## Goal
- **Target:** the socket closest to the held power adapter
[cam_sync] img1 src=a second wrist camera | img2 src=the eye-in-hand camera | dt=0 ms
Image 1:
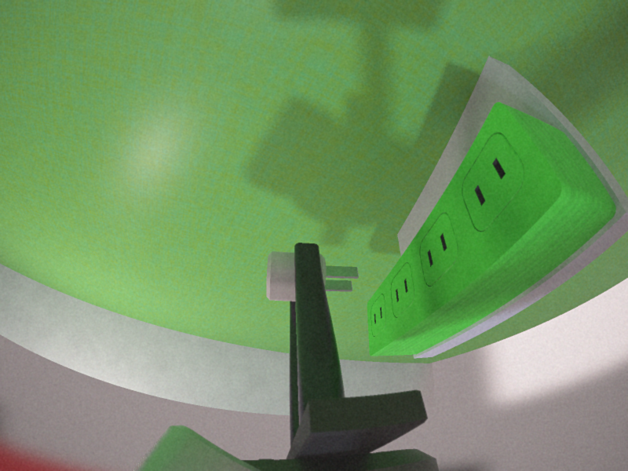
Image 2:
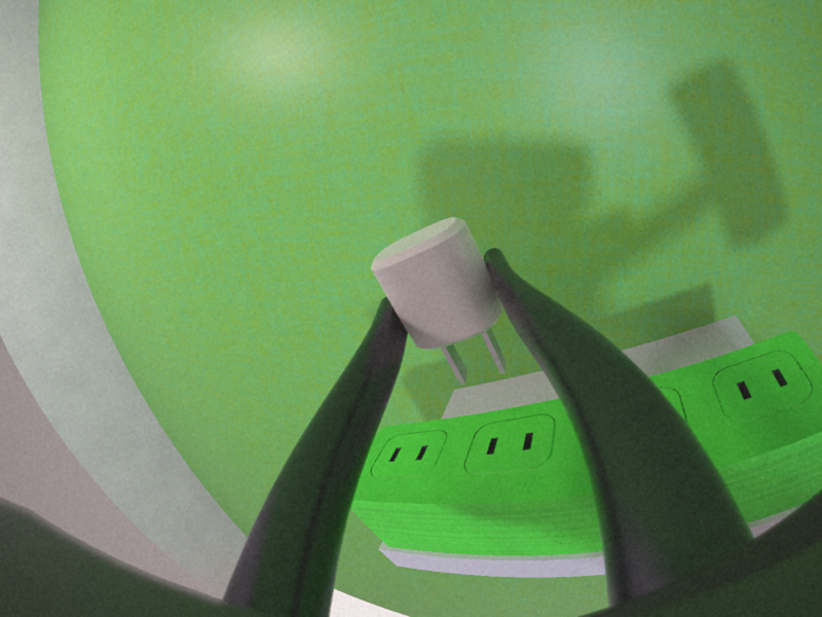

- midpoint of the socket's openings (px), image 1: (401, 290)
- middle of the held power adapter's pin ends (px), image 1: (354, 279)
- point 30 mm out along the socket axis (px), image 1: (347, 288)
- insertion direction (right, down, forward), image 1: [0.99, 0.09, 0.08]
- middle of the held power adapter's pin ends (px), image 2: (483, 373)
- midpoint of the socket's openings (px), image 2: (509, 443)
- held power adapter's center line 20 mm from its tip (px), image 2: (456, 319)
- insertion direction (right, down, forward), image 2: [0.47, 0.84, 0.28]
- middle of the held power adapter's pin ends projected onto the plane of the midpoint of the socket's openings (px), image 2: (512, 432)
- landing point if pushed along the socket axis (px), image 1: (400, 281)
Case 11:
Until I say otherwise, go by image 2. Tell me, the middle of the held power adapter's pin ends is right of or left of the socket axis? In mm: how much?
2.5 mm right
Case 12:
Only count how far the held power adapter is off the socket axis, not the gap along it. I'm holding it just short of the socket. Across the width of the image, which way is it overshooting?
To the right.
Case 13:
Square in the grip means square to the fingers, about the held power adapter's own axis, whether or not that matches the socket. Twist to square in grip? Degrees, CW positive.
-9°
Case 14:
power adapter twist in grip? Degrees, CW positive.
+9°
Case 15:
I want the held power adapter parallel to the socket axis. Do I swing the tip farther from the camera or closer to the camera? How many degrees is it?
3° closer
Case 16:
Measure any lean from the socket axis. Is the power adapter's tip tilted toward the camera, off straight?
No.
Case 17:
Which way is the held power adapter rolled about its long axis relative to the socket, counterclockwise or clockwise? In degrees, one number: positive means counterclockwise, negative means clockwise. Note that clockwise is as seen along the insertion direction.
+8
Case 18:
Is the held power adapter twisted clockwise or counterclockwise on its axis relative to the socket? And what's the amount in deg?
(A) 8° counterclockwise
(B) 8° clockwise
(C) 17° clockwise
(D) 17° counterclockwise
A
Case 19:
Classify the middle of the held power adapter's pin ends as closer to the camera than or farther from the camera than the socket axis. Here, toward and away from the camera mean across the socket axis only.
farther
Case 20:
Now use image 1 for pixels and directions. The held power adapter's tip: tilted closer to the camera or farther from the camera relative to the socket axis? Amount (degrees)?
3° farther
